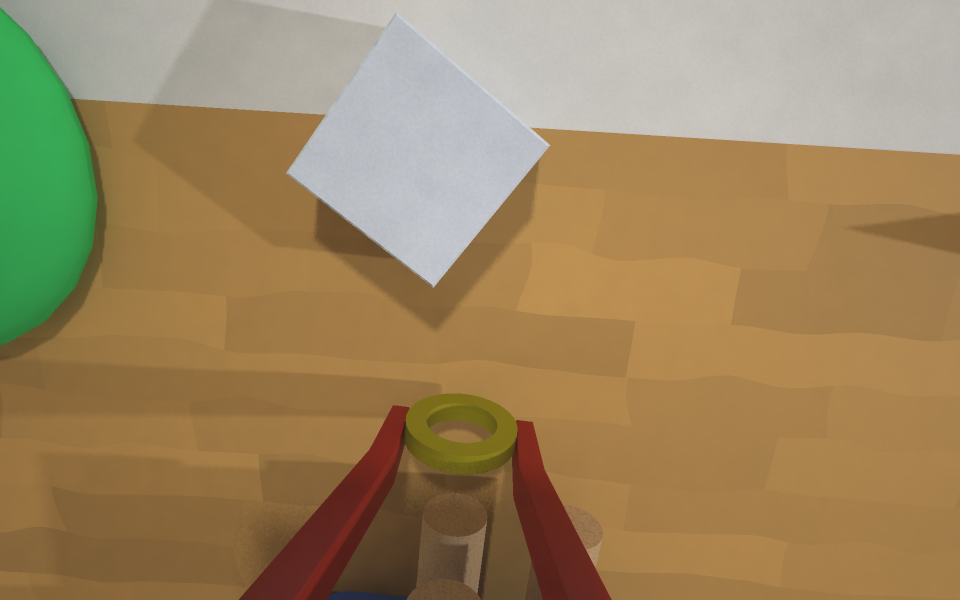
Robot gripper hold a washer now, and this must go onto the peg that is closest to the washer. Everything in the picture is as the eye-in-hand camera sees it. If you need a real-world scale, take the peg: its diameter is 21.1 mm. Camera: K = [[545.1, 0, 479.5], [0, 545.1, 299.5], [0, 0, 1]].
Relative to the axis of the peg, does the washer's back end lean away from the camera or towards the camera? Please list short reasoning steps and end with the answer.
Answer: Leading end at (459, 439)
10 mm back along its center line: (463, 411)
If it were straight, that would be at (462, 411)
The difference has a component of 0.7 px towards the camera
At about 1.61 px/mm, that's 0.7 / 1.61 = 0.4 mm
Its back end leans asin(0.4 / 10) = 2° that way, so its leading end points away from the camera
=> towards

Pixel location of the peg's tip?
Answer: (455, 513)

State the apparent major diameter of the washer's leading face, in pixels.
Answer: 111 px

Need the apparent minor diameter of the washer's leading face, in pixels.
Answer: 64 px

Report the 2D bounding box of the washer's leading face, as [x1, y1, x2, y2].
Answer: [404, 410, 514, 475]

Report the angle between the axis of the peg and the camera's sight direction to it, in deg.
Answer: 51 degrees

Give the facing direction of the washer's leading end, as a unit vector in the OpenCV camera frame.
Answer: [-0.12, 0.94, 0.33]

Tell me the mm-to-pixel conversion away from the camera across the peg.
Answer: 2.1

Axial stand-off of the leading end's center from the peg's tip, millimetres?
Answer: 27.0 mm

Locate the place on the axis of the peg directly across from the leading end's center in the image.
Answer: (463, 441)

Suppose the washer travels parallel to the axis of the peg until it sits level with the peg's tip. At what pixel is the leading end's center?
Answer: (452, 511)

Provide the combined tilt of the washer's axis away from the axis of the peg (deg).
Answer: 2 degrees
